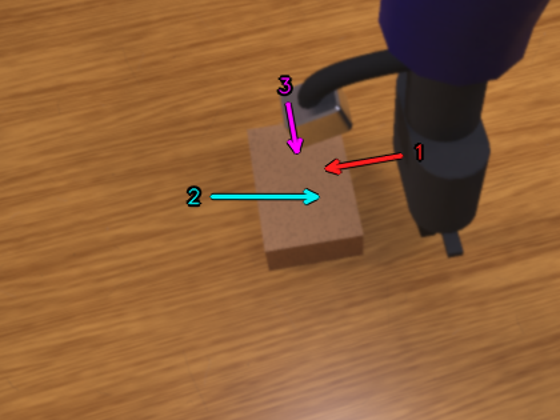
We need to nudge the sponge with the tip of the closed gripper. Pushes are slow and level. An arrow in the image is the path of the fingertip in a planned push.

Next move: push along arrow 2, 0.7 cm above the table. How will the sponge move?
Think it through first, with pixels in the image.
The push goes from [212, 196] to [316, 196].
In the image, it goes mostly right.
The center of mass is at [304, 191]. Projected to the push's height, it's at [304, 196].
The push's line passes through the center of mass.
Pushing right, through the center of mass, slides it with almost no turn.
Answer: It slides along with almost no turn.
